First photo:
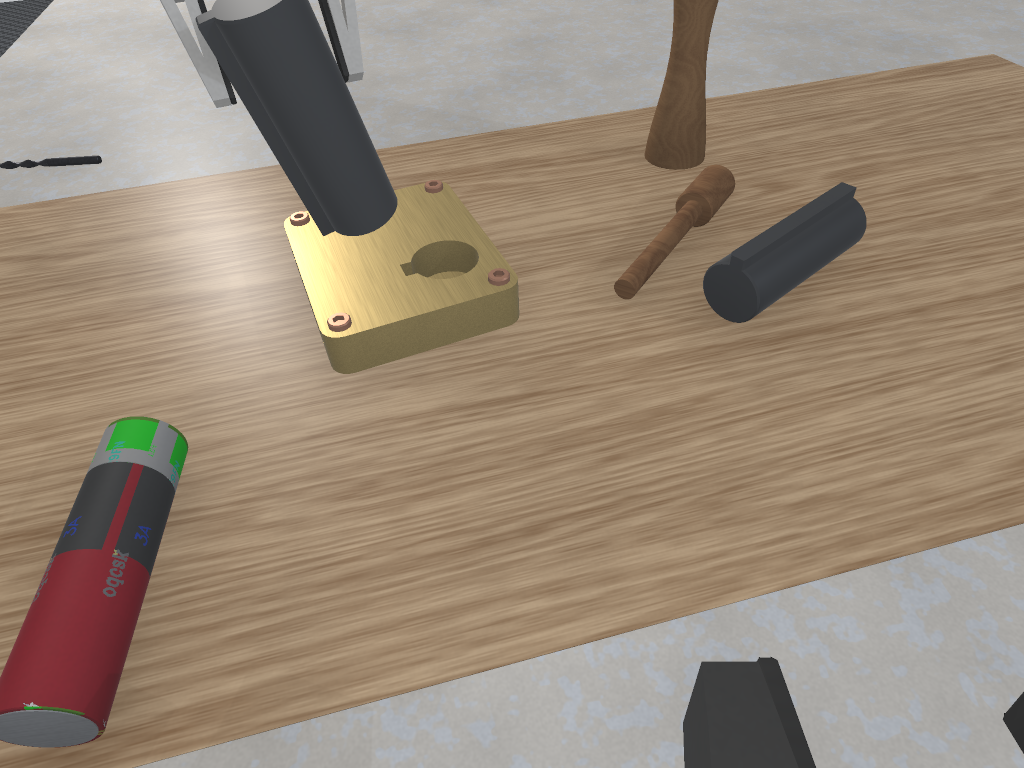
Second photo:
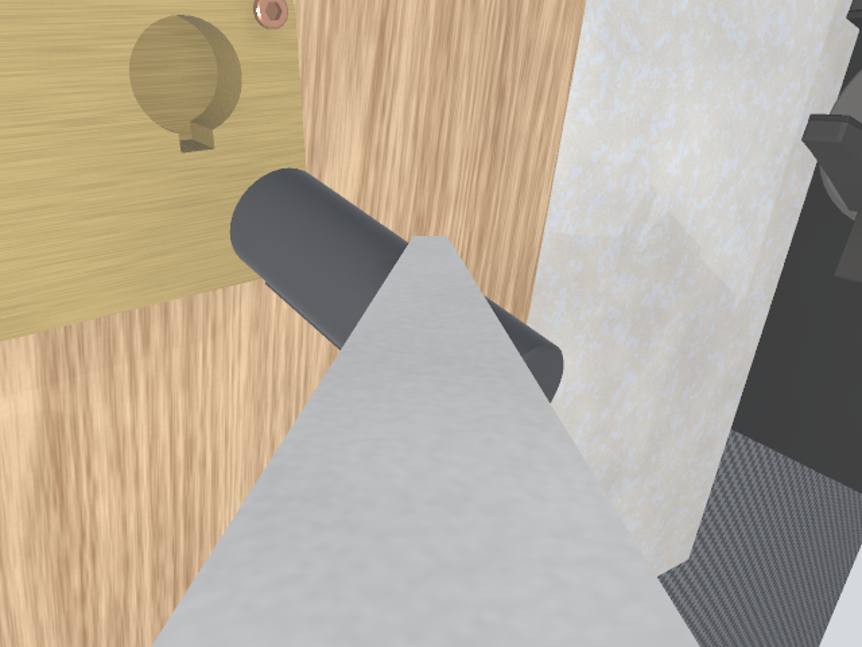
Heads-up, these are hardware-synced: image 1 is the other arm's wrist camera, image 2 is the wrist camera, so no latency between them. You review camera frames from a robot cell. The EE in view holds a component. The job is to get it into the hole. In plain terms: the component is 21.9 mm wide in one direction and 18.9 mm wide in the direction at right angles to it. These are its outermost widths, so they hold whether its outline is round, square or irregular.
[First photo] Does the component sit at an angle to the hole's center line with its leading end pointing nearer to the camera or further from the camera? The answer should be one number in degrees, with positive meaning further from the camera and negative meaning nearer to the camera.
8.9
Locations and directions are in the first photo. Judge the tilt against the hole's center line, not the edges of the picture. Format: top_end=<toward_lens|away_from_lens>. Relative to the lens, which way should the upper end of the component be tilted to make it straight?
top_end=away_from_lens
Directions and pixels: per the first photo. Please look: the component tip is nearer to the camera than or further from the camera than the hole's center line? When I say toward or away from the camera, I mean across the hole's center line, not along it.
nearer
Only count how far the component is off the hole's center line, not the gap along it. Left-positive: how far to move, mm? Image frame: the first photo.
-20.0 mm
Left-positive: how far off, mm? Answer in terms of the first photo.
20.0 mm
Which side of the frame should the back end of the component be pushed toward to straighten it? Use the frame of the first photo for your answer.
Right
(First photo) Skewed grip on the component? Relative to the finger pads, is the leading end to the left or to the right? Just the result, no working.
right
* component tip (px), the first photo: [364, 211]
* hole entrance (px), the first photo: [445, 259]
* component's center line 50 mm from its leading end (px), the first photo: [269, 26]
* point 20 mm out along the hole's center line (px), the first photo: [437, 198]
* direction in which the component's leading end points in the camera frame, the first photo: [0.22, 0.55, 0.81]
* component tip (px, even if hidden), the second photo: [277, 218]
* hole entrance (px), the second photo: [188, 76]
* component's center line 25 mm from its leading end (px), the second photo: [368, 289]
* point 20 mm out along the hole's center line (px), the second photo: [234, 89]
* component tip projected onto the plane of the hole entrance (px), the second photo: [222, 189]
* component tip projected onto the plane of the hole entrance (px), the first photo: [380, 284]
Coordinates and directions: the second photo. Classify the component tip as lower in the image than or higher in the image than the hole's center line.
lower
